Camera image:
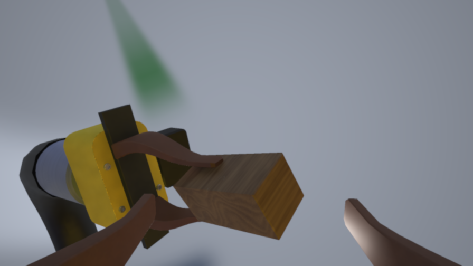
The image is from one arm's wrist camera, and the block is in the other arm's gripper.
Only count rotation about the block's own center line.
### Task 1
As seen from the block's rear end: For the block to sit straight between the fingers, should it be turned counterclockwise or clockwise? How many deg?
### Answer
17 deg counterclockwise
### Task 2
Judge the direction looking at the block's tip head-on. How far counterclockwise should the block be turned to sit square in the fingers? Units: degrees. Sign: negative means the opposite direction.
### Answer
-17
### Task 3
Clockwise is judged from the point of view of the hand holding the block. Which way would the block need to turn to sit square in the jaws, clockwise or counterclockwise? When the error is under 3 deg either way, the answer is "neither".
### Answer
counterclockwise
